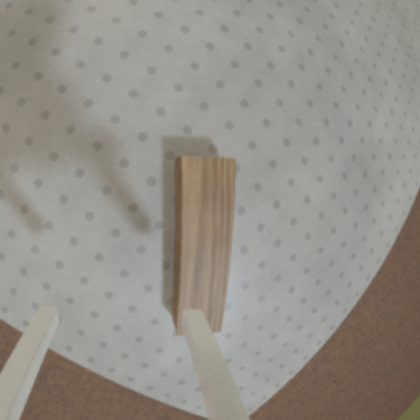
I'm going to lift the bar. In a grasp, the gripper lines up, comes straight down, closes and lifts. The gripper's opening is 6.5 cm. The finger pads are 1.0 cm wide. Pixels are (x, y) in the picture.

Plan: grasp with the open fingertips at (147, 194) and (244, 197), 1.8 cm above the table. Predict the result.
It's held firmly, and lifts cleanly.
